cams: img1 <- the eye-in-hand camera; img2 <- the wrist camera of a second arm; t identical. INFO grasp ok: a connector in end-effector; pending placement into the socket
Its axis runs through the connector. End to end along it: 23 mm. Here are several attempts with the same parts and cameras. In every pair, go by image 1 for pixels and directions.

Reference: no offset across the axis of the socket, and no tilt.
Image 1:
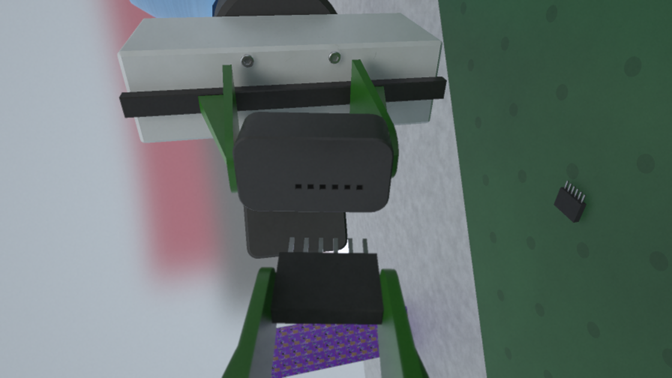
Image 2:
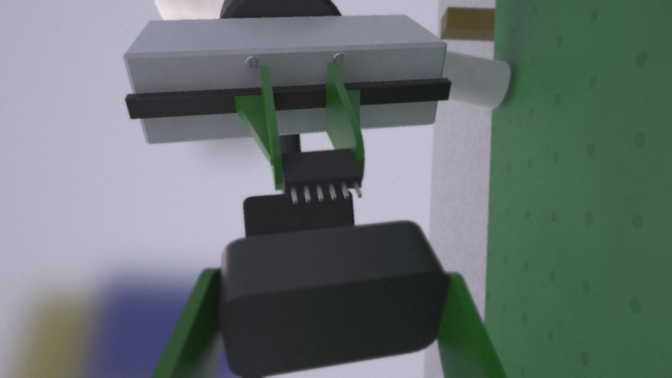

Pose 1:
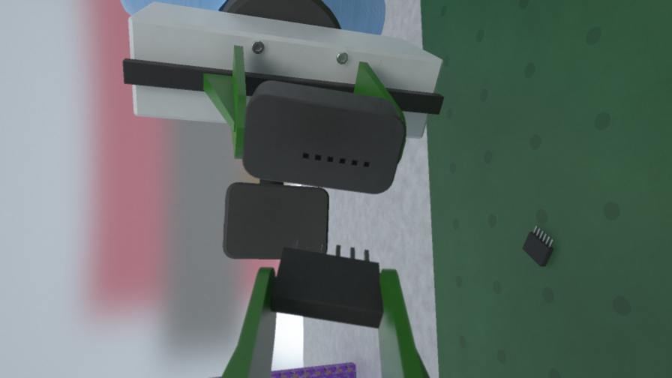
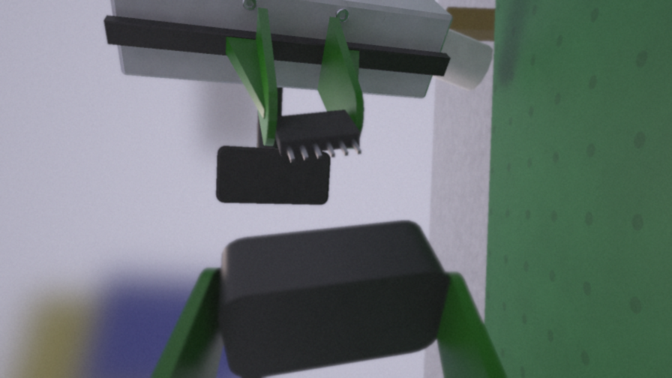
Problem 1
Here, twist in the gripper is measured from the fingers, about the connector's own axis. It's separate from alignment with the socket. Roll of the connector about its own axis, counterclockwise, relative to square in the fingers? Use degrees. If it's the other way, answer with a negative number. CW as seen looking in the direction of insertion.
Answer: -9
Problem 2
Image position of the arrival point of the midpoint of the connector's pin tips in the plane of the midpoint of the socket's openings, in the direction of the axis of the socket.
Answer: (330,197)

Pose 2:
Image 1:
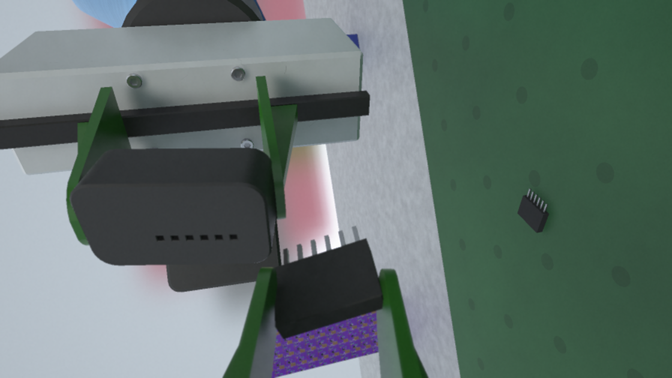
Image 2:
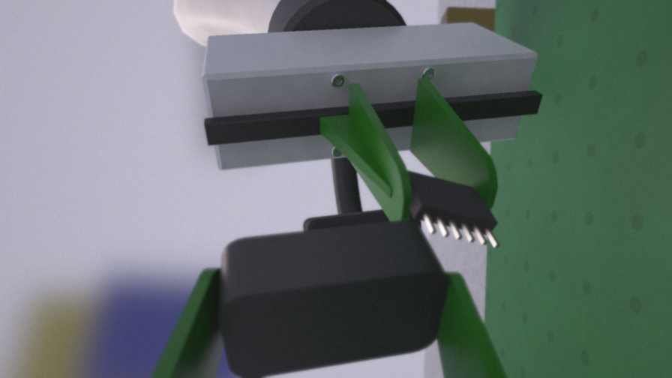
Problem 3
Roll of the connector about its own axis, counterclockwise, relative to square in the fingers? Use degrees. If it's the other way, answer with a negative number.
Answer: +19
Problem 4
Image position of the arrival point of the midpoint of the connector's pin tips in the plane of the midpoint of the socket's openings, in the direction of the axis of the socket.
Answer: (319,236)
